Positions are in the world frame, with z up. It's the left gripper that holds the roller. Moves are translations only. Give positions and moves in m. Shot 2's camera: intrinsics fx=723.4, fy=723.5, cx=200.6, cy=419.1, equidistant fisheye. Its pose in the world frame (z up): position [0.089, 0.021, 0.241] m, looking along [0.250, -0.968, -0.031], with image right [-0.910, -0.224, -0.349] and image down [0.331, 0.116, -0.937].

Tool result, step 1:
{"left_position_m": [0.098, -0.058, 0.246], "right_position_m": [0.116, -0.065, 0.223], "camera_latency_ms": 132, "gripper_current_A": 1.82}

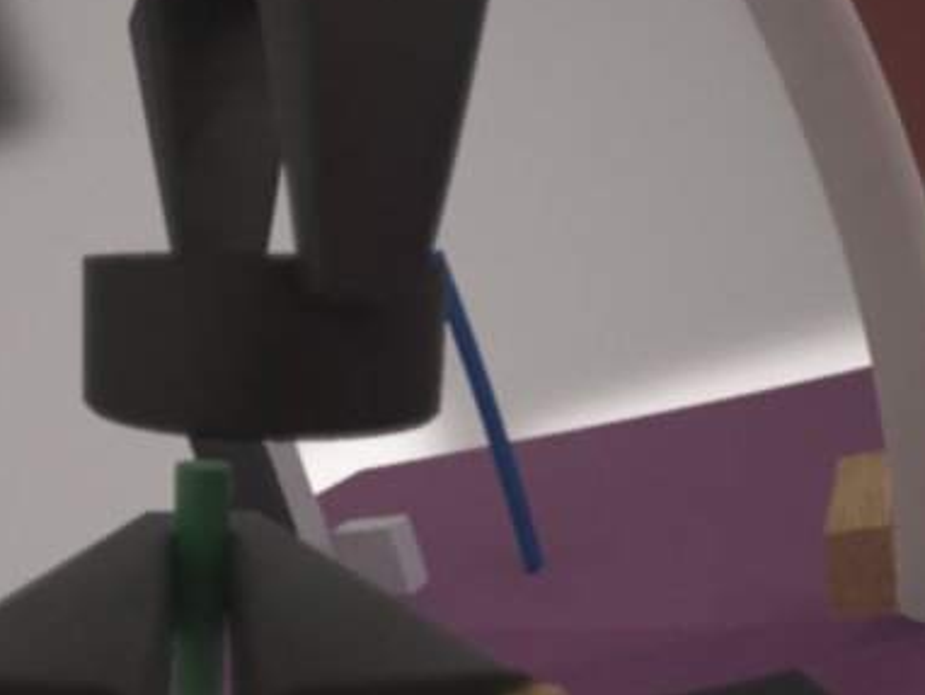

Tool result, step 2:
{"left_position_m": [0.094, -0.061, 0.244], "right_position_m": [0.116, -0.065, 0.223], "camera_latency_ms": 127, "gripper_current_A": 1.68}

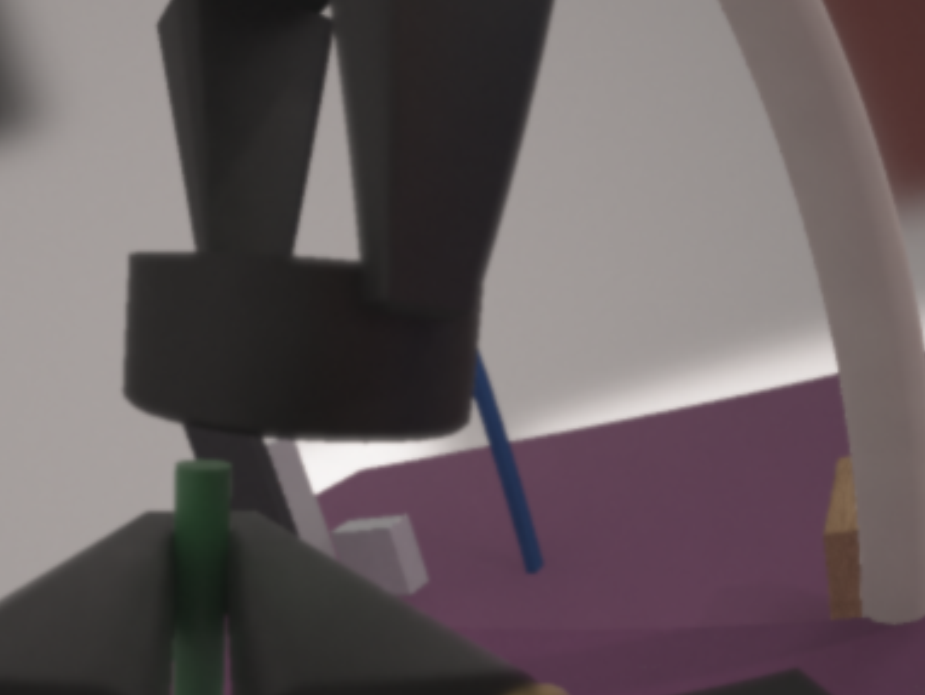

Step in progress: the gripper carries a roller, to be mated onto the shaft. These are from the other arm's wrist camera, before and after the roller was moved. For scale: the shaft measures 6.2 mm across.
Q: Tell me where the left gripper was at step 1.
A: [0.098, -0.058, 0.246]
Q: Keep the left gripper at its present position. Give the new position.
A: [0.094, -0.061, 0.244]
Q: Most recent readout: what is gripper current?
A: 1.68 A
